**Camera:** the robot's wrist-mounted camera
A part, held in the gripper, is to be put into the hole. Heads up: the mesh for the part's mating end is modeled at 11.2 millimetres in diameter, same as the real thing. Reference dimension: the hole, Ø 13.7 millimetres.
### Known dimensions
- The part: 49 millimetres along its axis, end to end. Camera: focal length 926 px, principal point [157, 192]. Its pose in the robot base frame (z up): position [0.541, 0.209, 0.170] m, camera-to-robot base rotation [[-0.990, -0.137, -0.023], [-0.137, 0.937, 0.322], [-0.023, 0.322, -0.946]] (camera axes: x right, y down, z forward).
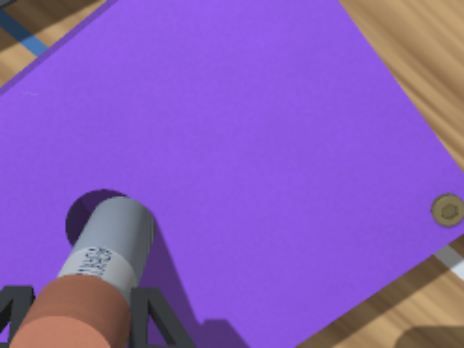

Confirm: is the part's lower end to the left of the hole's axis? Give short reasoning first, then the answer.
Leading end at [123, 226], hole at [105, 227]
Gap along the axis ≈ 0.6 mm
Pushed straight in, it lands at [123, 224]
Its miss has a component of 17.3 px right
Scale that way ≈ 5.88 px/mm
Offset = 17.3 / 5.88 = 2.9 mm
Final answer: no
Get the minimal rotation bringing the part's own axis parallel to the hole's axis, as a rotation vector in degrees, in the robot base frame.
[0, -5, 0]
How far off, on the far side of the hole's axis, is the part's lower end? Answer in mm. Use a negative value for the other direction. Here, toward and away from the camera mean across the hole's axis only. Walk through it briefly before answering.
Leading end at [123, 226], hole at [105, 227]
Gap along the axis ≈ 0.6 mm
Pushed straight in, it lands at [123, 224]
Its miss has a component of 5.6 px to the near side
Scale that way ≈ 5.48 px/mm
Offset = 5.6 / 5.48 = 1.0 mm
Final answer: -1.0
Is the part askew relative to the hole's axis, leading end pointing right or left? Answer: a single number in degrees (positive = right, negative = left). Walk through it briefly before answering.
Leading end at [123, 226]
30 mm back along its center line: [90, 301]
If it were straight, that would be at [110, 303]
The difference has a component of 20.4 px left
At about 7.21 px/mm, that's 20.4 / 7.21 = 2.8 mm
Its back end leans asin(2.8 / 30) = 5° that way, so its leading end points right
Final answer: 5
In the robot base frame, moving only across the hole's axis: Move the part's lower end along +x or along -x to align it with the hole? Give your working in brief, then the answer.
Move right ≈ -2.9 mm, along [-1.00, 0.05, 0.00]
Move to the far side ≈ 1.0 mm, along [0.05, 1.00, 0.00]
x: -2.9 × -1.0 + 1.0 × 0.05 = 2.9 mm
Final answer: +x
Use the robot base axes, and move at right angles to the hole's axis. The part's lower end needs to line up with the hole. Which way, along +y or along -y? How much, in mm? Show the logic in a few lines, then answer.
Move right ≈ -2.9 mm, along [-1.00, 0.05, 0.00]
Move to the far side ≈ 1.0 mm, along [0.05, 1.00, 0.00]
y: -2.9 × 0.05 + 1.0 × 1.0 = 0.9 mm
Final answer: +y, 0.9 mm
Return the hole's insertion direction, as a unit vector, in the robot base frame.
[0.00, 0.00, -1.00]
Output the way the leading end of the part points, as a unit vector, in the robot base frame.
[-0.09, -0.01, -1.00]
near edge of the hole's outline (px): [112, 190]
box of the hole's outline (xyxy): [65, 189, 145, 264]
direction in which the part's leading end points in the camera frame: [0.12, -0.31, 0.94]
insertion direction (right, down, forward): [0.02, -0.32, 0.95]
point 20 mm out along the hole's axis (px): [95, 275]
